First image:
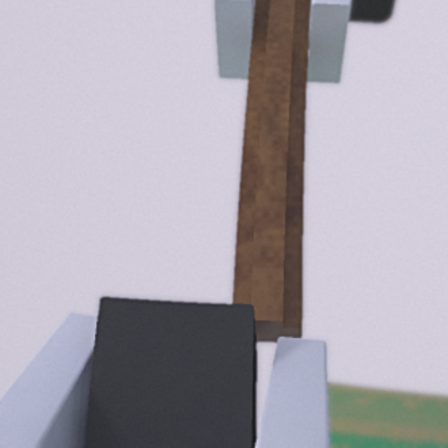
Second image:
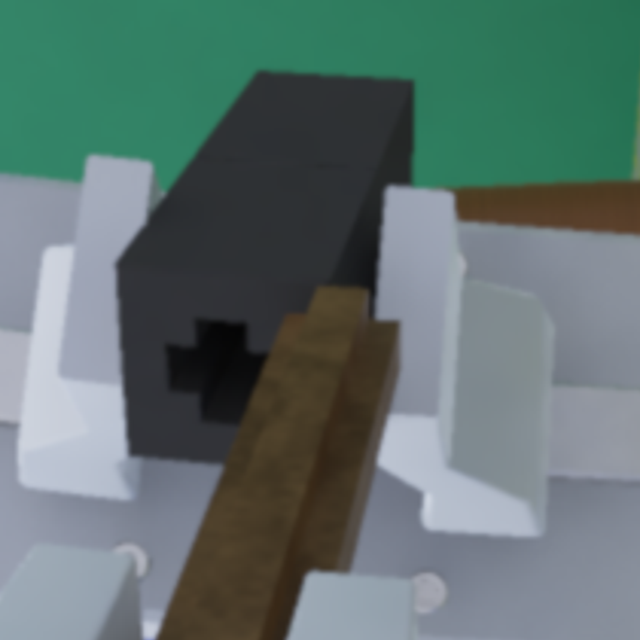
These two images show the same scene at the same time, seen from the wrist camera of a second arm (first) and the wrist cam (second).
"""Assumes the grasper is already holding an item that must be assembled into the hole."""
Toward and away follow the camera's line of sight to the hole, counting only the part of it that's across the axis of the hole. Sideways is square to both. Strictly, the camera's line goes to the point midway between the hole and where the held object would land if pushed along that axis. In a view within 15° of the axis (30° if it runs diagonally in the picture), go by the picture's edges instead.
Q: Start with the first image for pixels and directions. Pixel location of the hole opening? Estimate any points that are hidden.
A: (184, 326)
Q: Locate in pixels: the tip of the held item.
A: (267, 332)
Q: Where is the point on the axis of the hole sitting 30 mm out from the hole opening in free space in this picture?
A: (201, 123)
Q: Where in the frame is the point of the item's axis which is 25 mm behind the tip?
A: (273, 164)
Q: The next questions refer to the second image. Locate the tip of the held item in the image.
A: (344, 339)
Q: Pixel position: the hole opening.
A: (223, 373)
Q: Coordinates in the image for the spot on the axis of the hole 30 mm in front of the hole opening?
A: (128, 567)
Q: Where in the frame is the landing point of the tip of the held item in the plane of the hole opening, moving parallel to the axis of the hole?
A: (346, 333)
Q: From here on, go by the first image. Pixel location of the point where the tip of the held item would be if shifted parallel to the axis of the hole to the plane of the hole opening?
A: (267, 340)
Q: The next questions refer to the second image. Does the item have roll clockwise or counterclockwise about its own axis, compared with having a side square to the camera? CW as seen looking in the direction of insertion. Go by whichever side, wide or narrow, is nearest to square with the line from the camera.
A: Counterclockwise
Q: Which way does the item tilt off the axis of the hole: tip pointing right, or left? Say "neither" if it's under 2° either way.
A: neither
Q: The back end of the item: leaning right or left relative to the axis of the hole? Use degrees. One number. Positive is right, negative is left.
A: 0.8
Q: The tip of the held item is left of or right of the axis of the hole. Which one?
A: Right
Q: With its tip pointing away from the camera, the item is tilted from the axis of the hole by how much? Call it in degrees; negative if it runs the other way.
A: -0.7
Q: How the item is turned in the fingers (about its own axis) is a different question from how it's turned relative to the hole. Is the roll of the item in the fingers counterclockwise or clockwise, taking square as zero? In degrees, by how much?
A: 0.0°
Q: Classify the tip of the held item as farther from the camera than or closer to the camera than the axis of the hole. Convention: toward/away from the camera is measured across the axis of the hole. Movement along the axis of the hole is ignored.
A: Closer
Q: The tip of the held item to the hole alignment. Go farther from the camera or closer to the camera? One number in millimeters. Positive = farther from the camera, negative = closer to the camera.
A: 7.8
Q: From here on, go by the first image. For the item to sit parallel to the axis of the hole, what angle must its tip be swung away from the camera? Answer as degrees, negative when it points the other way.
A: -1.0
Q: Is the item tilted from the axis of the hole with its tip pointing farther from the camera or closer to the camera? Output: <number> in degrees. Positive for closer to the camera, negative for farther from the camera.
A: -1.0
